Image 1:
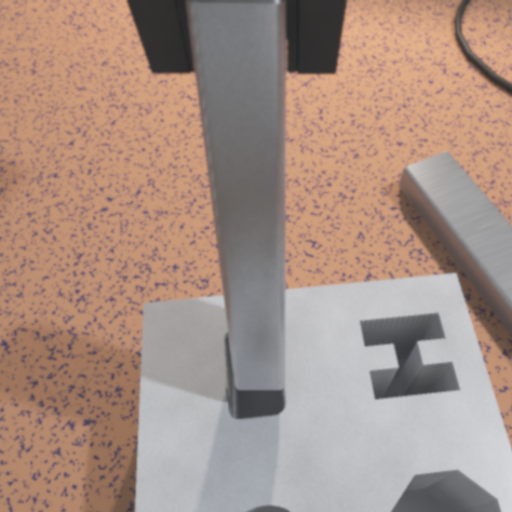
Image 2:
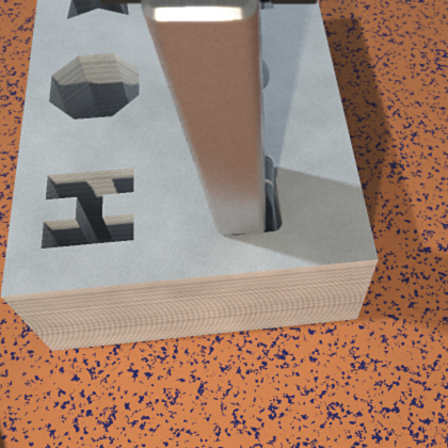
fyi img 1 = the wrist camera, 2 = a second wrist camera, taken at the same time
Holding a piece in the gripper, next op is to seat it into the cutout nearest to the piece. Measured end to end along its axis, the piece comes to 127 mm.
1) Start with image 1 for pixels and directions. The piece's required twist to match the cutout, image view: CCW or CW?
CCW
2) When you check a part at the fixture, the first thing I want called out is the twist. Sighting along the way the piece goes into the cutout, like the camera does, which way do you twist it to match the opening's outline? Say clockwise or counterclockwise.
counterclockwise
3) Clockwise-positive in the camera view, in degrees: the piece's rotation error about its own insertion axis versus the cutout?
5.9°
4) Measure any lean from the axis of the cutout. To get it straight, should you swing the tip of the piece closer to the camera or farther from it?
farther
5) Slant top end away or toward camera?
toward
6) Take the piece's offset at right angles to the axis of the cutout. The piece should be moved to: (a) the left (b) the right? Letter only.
a
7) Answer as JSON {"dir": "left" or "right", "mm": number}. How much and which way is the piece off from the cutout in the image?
{"dir": "right", "mm": 4.0}
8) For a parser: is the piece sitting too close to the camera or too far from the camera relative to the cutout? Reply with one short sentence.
It is too far from the camera.
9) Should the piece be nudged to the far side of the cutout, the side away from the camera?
No
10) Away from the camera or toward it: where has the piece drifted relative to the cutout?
Away from it
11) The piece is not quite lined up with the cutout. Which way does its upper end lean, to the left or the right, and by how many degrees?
To the right, 3.6°
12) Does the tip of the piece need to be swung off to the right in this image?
Yes.
